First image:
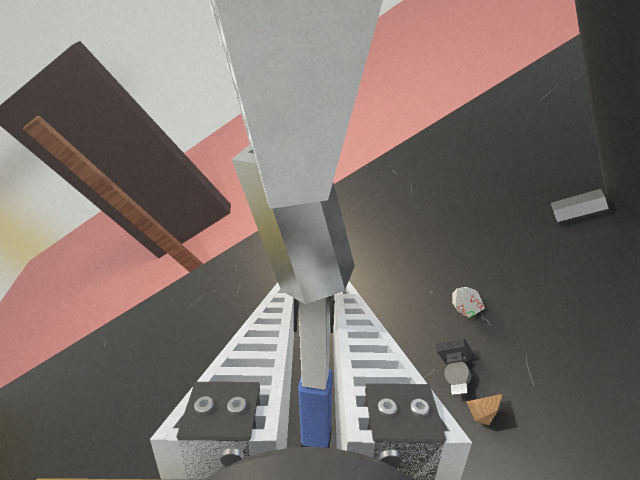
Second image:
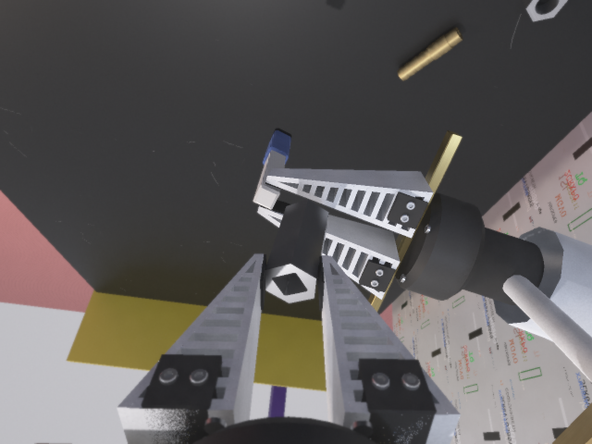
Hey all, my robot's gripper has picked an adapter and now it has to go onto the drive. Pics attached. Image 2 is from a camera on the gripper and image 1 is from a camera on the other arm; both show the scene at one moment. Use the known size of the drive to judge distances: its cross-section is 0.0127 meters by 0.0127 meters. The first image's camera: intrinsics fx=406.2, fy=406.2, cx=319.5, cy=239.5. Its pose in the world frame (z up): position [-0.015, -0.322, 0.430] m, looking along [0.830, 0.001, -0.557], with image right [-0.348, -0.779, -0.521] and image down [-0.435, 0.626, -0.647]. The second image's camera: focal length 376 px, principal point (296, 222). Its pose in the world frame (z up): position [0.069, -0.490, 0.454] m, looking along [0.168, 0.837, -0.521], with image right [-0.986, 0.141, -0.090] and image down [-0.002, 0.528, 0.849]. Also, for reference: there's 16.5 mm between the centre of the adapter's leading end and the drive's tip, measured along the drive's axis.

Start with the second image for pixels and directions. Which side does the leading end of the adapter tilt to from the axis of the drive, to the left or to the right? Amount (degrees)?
right, 7.4°
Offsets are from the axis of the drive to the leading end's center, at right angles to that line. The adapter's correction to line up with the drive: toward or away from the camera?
Toward
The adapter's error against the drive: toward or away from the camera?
Away
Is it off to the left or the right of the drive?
right
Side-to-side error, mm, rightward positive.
25 mm
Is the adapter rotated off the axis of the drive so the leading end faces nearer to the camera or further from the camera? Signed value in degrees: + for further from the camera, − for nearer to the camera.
-13.3
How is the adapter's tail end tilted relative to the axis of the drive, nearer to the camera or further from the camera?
further
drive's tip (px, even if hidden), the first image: (314, 270)
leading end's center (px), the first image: (318, 279)
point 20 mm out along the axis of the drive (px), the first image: (314, 231)
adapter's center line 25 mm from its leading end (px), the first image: (299, 217)
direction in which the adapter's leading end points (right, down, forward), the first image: [0.25, 0.84, 0.49]
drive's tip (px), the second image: (266, 198)
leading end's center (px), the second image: (306, 218)
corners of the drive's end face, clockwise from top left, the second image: (261, 187), (277, 194), (270, 208), (254, 201)
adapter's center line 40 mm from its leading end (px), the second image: (293, 269)
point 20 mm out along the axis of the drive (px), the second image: (262, 212)
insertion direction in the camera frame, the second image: [0.03, -0.45, 0.89]
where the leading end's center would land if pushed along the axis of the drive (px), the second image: (306, 206)
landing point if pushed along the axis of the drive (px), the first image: (318, 312)
